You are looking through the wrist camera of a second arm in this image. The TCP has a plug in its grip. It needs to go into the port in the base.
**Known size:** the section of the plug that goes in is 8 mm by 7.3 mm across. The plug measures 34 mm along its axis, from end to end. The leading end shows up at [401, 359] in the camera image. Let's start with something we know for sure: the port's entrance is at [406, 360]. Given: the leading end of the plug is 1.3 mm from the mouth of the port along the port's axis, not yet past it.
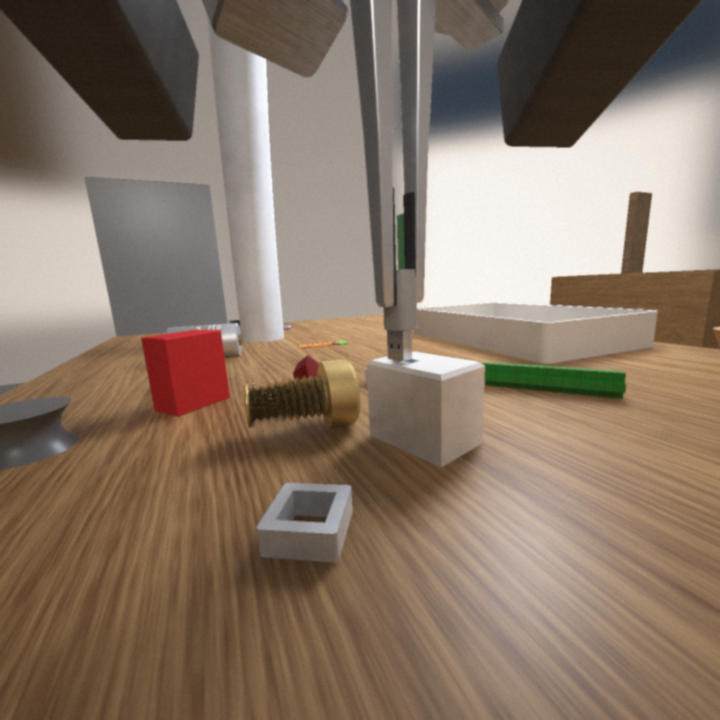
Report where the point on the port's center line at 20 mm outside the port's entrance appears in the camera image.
[405, 311]
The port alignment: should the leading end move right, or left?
Right
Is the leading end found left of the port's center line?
Yes
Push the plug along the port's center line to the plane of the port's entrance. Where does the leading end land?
[401, 362]
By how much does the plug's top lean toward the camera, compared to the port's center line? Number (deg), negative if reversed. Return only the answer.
-1
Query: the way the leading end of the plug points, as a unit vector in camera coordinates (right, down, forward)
[0.05, 0.98, 0.21]
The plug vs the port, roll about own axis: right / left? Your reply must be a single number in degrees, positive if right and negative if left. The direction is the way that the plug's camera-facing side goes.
6
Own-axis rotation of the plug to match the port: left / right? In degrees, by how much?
Left, 6°
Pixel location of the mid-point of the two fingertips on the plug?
[401, 304]
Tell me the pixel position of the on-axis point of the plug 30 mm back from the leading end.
[399, 282]
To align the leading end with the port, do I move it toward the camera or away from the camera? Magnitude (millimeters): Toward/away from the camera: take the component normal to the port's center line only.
Away, 2 mm
